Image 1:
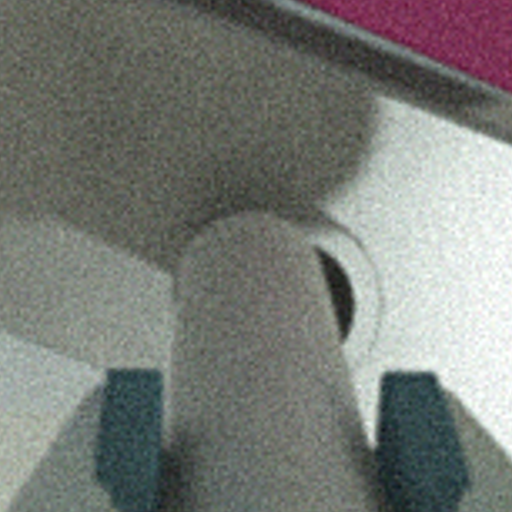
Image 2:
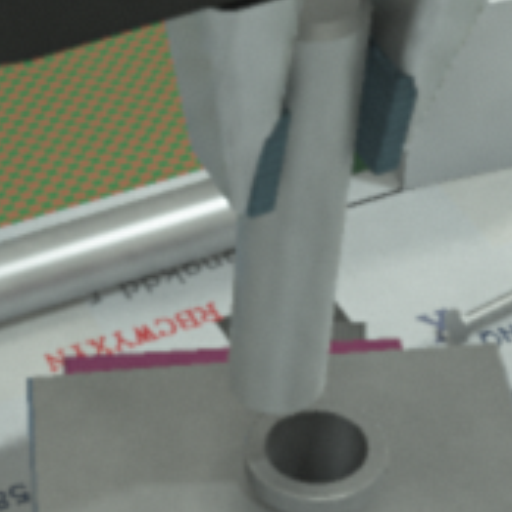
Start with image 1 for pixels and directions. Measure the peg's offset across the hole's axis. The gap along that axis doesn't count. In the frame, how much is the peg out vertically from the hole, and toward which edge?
8 mm, toward the top edge

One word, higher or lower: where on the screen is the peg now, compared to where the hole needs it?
higher

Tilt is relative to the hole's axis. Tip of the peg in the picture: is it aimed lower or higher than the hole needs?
higher

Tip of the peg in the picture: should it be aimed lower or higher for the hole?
lower

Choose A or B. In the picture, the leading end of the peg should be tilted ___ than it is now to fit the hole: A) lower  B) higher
A

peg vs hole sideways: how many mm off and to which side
6 mm, left
